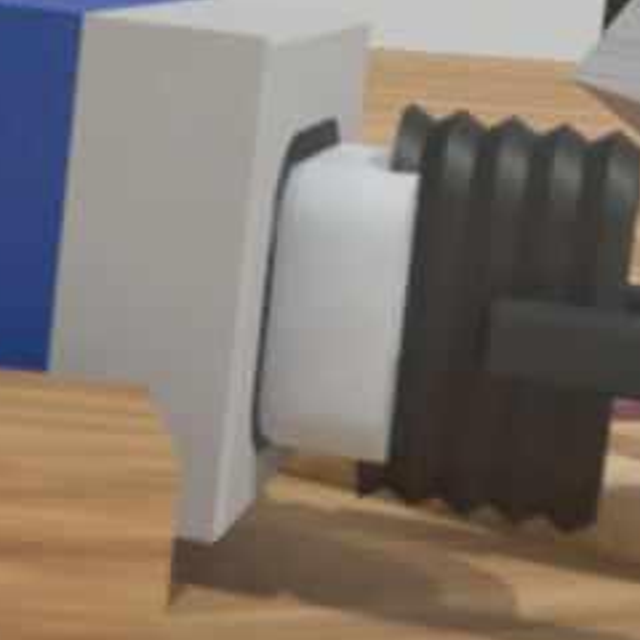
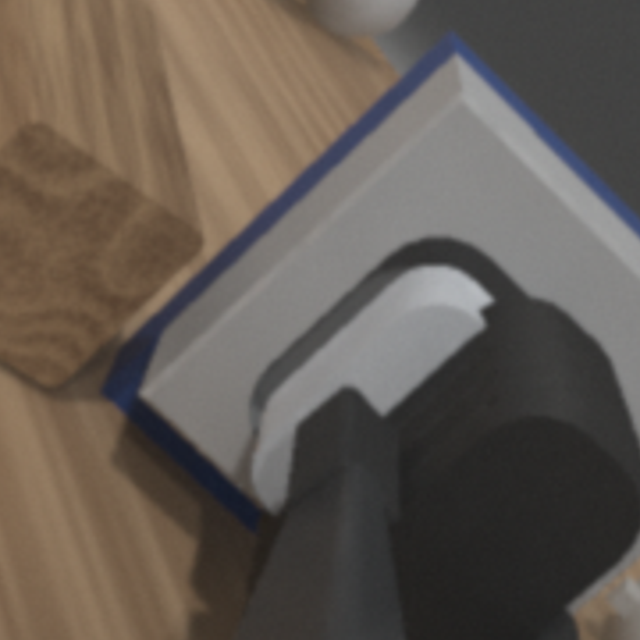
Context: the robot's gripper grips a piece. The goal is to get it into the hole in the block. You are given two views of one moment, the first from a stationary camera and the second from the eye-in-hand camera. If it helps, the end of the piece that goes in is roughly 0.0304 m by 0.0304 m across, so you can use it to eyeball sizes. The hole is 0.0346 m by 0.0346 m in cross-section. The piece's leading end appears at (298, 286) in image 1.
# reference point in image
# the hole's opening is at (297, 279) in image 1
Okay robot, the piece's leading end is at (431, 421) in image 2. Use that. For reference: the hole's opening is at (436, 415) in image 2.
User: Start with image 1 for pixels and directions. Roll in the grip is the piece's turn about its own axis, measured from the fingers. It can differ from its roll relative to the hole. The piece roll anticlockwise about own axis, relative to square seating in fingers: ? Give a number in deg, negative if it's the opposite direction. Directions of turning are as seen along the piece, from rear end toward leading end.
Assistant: 3

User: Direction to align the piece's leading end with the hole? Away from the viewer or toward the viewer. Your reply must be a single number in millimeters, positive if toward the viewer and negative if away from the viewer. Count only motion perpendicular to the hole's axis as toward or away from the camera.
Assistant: 0.3

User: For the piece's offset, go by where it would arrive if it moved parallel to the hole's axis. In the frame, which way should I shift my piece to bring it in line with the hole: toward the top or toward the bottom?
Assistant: top

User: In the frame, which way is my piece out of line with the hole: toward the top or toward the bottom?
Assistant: bottom

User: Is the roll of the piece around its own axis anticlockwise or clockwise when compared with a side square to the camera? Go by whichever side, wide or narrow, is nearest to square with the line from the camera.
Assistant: anticlockwise
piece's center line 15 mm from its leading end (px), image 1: (433, 306)
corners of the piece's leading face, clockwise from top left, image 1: (284, 172), (338, 143), (311, 385), (254, 444)
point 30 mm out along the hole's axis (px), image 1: (571, 321)
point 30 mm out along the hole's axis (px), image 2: (444, 558)
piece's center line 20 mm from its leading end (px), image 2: (437, 510)
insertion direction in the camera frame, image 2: [0.04, -0.22, 0.98]
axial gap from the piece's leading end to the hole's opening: 0.2 mm
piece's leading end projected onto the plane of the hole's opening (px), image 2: (431, 420)
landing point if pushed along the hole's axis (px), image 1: (297, 285)
